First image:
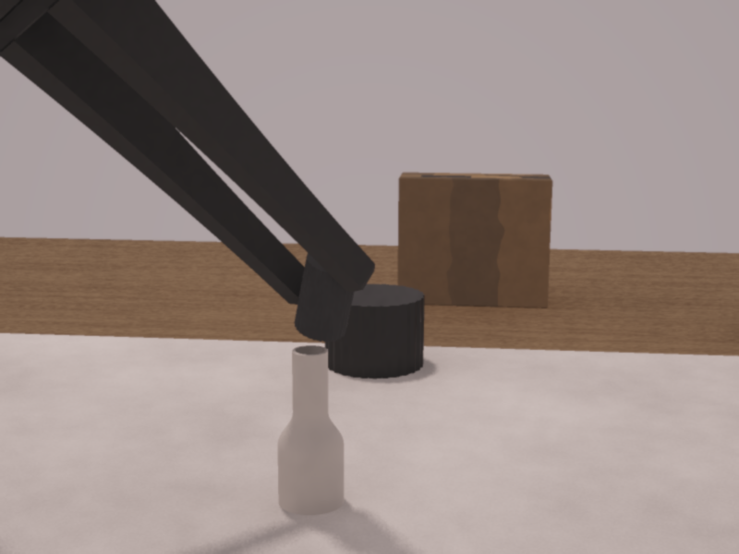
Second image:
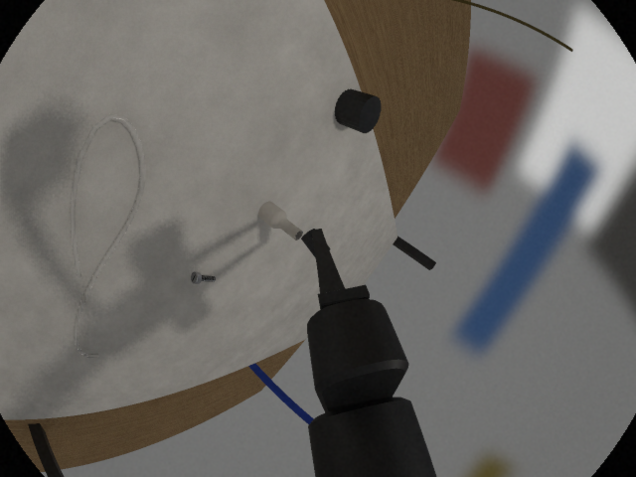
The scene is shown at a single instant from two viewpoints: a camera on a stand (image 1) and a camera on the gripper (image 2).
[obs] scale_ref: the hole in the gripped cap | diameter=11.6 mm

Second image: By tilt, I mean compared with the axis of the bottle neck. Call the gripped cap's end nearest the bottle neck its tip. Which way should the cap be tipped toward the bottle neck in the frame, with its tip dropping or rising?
dropping
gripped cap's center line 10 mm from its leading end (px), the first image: (325, 299)
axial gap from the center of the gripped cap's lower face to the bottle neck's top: 5.7 mm

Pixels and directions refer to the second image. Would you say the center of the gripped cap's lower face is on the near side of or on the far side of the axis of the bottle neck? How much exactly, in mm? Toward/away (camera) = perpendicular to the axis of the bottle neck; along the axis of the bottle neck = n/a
1.6 mm to the far side

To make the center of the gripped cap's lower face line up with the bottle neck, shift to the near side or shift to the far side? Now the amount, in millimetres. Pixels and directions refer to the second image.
1.6 mm to the near side
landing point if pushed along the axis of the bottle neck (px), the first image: (320, 344)
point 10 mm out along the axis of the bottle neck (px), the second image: (306, 241)

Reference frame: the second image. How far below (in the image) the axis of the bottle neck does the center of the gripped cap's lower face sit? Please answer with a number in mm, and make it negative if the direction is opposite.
-6.4

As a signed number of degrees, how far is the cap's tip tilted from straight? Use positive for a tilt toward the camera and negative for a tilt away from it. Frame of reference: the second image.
+14.6°

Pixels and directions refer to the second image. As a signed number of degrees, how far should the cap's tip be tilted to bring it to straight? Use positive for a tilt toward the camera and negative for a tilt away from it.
-14.6°
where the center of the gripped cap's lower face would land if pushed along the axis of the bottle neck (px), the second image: (303, 230)
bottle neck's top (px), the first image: (309, 350)
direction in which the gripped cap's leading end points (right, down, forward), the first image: [-0.19, 0.85, 0.50]
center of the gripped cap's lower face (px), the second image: (308, 233)
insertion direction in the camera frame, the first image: [0.00, 0.98, 0.21]
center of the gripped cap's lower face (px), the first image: (320, 326)
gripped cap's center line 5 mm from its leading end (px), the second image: (311, 238)
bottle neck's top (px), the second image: (298, 235)
